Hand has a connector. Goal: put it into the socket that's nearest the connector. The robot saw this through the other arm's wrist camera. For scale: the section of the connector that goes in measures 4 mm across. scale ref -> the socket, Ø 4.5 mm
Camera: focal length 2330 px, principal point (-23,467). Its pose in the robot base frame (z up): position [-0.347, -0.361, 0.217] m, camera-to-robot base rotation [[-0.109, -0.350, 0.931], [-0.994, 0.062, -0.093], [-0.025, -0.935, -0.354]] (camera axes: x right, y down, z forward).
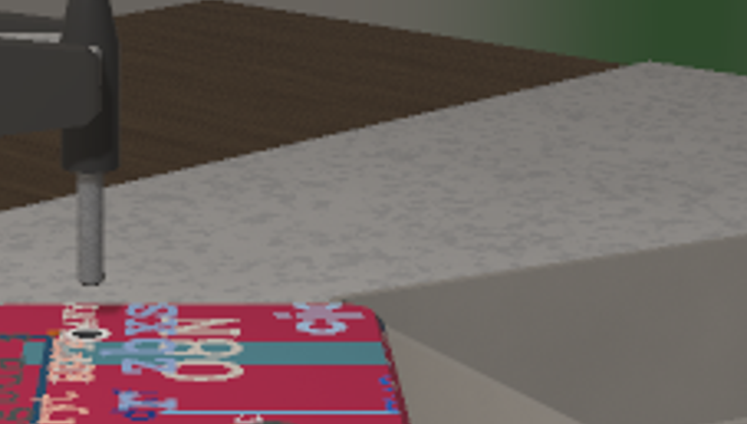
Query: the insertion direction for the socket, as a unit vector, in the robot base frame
[0.00, 0.00, -1.00]
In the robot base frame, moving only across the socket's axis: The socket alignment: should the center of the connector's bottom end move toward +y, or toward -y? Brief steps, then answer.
Move to the right ≈ -0.6 mm, along [-0.15, -0.99, 0.00]
Move away from the viewer ≈ -4.4 mm, along [0.99, -0.15, 0.00]
y: -0.6 × -0.99 + -4.4 × -0.15 = 1.3 mm
=> +y
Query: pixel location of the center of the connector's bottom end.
(91,283)
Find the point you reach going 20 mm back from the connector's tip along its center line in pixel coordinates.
(90,153)
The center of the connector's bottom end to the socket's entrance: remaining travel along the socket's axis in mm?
6.5 mm
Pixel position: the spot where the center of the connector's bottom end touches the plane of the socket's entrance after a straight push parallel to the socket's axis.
(91,325)
